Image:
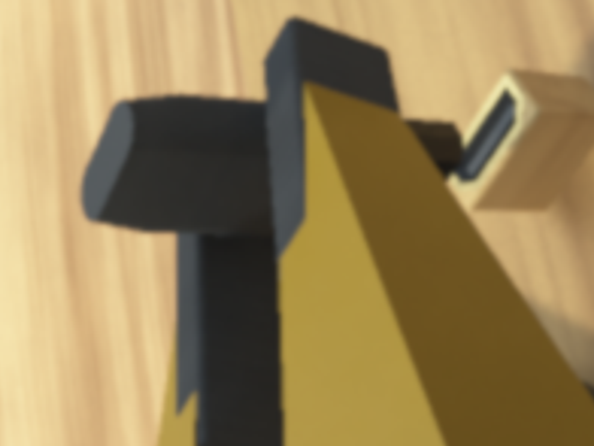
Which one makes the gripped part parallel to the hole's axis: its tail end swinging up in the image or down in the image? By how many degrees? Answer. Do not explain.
0°
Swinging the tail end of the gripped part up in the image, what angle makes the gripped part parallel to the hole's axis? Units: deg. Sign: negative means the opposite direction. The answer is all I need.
0
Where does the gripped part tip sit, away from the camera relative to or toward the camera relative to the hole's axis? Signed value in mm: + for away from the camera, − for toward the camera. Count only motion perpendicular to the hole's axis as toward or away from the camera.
-0.9
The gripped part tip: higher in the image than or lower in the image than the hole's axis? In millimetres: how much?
Lower, 4.7 mm
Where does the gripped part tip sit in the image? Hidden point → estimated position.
[435, 177]
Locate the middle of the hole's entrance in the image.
[486, 140]
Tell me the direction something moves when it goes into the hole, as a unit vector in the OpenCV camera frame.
[0.77, 0.06, 0.63]
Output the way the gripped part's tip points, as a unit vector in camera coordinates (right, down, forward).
[0.79, 0.07, 0.60]
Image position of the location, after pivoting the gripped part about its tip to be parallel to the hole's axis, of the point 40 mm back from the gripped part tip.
[131, 166]
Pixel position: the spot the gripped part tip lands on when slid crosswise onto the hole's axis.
[432, 137]
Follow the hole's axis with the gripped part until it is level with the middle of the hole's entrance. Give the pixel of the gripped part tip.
[490, 179]
